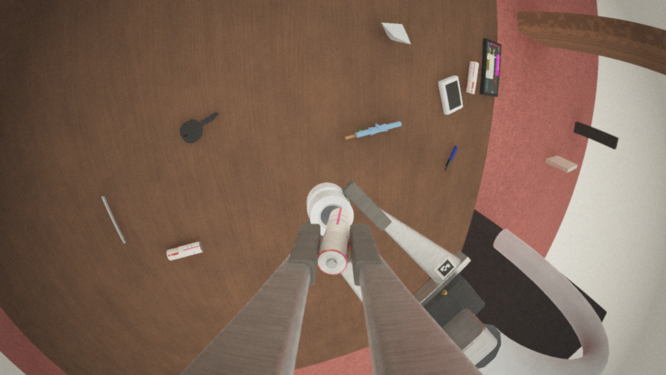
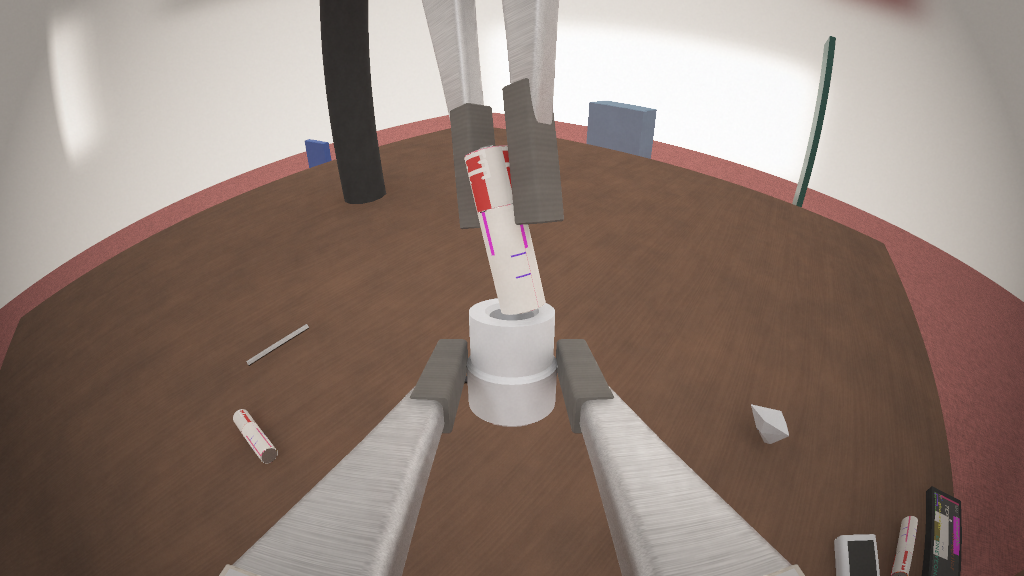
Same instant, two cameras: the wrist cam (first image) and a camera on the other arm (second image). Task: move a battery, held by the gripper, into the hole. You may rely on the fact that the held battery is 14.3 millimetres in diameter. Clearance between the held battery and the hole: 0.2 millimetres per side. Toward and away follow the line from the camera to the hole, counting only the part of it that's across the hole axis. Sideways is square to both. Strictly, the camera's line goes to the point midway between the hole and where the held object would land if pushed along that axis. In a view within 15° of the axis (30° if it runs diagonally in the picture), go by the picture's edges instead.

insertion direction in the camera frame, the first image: [-0.12, -0.21, 0.97]
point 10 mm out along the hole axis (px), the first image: (334, 222)
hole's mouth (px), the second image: (512, 310)
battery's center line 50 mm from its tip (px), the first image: (331, 262)
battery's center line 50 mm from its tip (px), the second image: (486, 151)
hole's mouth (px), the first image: (332, 217)
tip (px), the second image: (523, 308)
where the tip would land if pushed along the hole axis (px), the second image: (523, 314)
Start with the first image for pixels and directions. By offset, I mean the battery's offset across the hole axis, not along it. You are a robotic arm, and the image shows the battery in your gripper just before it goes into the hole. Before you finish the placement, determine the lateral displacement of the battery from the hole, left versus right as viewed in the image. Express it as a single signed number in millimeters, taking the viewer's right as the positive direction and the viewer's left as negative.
+4.9 mm
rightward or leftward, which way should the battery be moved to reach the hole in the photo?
leftward
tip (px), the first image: (340, 218)
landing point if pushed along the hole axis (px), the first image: (340, 216)
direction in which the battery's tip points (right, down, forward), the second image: [0.23, 0.96, 0.18]
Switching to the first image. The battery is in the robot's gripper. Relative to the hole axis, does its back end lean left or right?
left
